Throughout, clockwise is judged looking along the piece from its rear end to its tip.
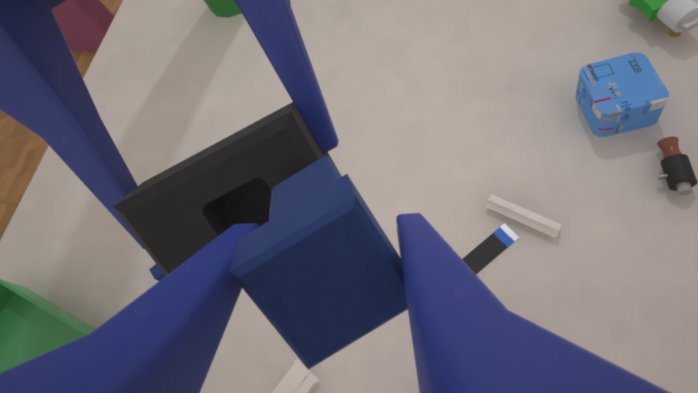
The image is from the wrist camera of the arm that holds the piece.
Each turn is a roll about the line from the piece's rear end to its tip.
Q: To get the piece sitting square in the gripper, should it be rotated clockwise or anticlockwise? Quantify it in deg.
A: 26 degrees clockwise

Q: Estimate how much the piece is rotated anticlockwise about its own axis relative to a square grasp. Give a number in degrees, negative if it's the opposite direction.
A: 26
